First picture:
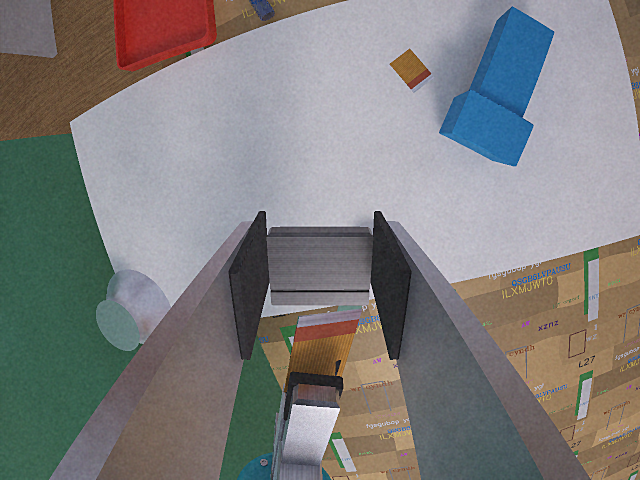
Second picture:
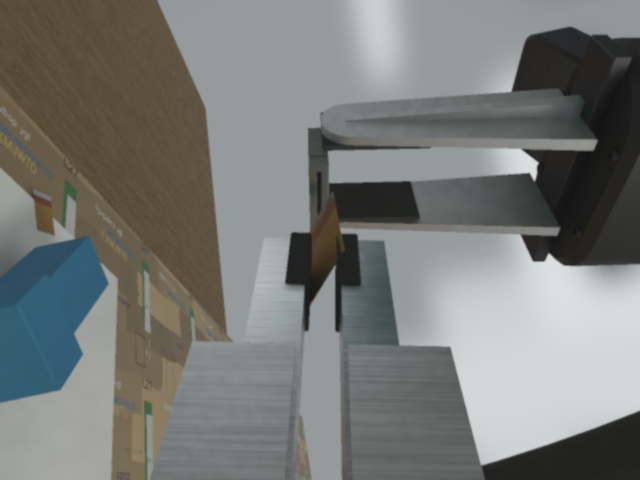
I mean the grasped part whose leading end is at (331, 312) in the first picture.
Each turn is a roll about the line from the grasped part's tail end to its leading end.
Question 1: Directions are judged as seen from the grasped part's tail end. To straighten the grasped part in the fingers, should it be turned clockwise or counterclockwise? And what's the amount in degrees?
26 degrees counterclockwise

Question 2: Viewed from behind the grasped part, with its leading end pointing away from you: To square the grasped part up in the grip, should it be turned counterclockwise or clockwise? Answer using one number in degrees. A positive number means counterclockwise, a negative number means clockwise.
26

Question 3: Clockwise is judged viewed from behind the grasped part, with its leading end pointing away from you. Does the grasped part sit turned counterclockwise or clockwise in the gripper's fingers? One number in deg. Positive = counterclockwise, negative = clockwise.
-26

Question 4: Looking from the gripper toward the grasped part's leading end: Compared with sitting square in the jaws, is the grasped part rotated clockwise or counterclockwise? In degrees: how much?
26 degrees clockwise

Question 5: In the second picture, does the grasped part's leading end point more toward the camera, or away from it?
away
